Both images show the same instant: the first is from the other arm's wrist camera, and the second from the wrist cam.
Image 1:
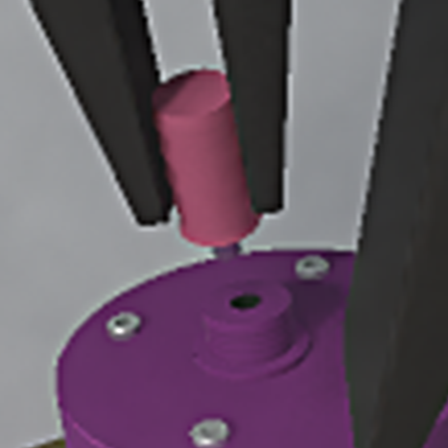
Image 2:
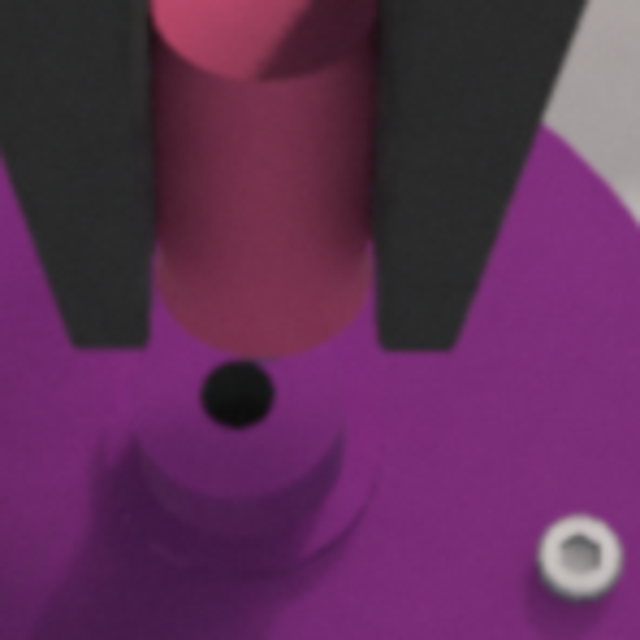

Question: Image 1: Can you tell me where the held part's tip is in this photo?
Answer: (227, 251)
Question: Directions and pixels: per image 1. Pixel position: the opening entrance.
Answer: (246, 301)
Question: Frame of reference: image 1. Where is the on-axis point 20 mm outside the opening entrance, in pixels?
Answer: (230, 169)
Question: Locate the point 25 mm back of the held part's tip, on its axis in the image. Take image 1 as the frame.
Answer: (194, 98)
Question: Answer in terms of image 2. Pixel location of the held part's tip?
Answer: (263, 333)
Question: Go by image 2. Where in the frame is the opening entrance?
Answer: (237, 394)
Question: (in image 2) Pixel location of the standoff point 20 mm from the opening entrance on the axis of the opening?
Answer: (218, 235)
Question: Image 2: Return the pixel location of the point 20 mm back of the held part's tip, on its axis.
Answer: (264, 83)
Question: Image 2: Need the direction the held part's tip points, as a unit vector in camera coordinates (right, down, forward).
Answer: [0.00, 0.66, 0.75]
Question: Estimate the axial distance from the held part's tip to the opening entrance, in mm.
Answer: 8 mm
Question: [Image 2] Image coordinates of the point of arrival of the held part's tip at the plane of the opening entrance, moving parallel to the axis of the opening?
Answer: (269, 393)
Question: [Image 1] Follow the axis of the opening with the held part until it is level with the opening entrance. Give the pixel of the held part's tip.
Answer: (233, 302)
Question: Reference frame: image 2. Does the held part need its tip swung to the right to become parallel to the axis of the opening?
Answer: Yes
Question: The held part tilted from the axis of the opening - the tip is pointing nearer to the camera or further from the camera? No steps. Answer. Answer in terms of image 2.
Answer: Nearer
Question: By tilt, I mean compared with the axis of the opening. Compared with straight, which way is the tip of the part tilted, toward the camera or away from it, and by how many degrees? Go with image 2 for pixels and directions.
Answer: Toward the camera, 11.9°
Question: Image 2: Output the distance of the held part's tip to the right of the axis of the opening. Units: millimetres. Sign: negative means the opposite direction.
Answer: 2
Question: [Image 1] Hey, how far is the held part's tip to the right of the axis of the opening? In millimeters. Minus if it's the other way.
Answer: -2
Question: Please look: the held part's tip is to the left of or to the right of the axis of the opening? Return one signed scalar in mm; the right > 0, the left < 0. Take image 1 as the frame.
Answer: -2
